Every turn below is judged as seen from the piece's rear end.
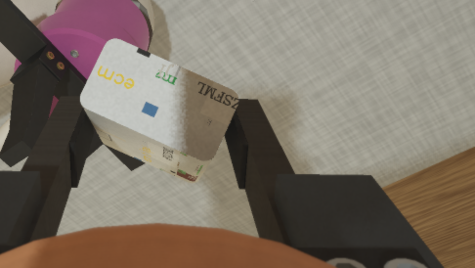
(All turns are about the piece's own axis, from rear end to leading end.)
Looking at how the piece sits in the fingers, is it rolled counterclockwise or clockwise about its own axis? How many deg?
Clockwise, 24°
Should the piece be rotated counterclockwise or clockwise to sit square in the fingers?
Counterclockwise
